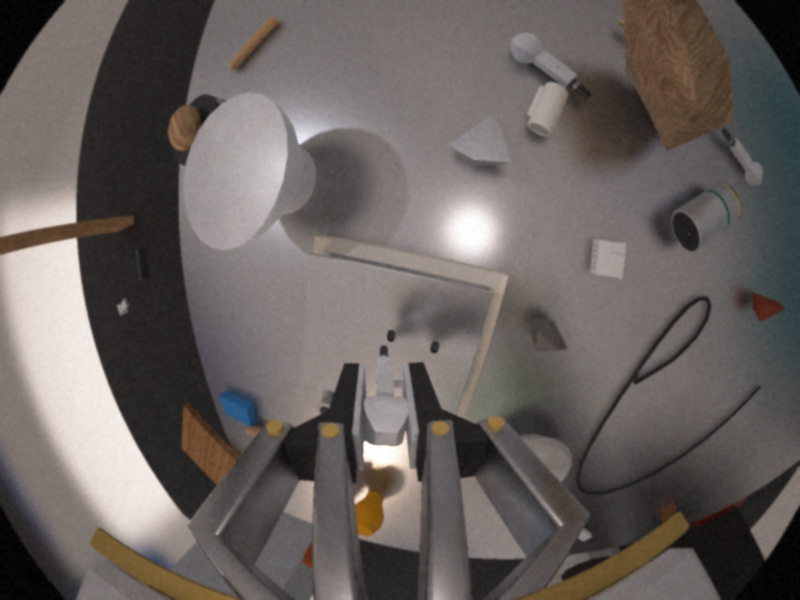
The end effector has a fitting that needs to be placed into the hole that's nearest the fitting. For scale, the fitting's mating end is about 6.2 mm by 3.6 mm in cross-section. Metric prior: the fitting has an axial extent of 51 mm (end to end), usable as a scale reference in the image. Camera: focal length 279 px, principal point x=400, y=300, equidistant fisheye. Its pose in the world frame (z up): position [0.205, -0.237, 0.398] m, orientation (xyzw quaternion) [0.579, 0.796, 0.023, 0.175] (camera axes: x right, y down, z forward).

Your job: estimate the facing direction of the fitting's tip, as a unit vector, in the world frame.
[-0.03, -0.33, -0.94]
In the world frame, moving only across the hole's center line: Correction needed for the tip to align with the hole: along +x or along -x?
-x
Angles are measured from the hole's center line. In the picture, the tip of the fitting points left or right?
left
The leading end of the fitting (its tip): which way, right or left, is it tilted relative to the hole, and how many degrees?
Left, 18°
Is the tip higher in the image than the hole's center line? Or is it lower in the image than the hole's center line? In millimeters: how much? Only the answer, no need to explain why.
2 mm lower
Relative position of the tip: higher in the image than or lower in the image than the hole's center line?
Lower
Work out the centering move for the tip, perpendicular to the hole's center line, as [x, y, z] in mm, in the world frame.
[-2.2, -0.7, 0.0]
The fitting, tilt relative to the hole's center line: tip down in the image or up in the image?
Up
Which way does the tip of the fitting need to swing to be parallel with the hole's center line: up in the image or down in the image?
Down
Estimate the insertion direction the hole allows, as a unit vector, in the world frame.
[0.00, 0.00, -1.00]
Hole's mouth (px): x=391, y=335
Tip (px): x=383, y=350
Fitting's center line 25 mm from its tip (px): x=384, y=385
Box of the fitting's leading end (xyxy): [379, 344, 387, 356]
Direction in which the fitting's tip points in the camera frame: [-0.06, -0.36, 0.93]
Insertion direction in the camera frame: [0.25, -0.24, 0.94]
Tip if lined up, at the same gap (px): x=383, y=345
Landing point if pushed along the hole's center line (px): x=391, y=340
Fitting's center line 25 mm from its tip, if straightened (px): x=363, y=377
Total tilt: 19 deg
